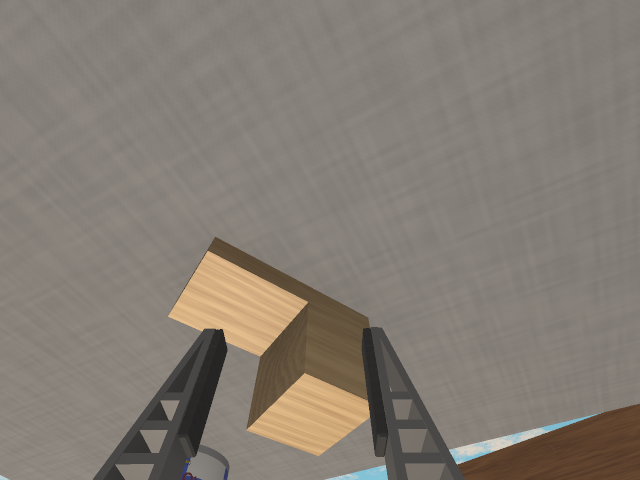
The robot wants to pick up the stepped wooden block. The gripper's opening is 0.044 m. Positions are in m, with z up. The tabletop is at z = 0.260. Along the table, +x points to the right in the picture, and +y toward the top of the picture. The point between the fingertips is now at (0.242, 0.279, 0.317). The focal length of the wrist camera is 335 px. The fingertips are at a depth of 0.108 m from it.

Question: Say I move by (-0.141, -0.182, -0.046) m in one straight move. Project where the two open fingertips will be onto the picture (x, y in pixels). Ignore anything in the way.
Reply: (83, 464) and (144, 464)

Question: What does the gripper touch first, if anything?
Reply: The stepped wooden block

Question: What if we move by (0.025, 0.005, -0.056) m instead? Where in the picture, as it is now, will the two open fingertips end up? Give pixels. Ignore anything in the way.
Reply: (308, 236) and (404, 235)

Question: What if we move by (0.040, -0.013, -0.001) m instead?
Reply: (347, 362) and (475, 361)

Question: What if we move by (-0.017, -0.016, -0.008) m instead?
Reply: (190, 351) and (310, 350)

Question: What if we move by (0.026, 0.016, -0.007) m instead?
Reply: (307, 288) and (447, 287)
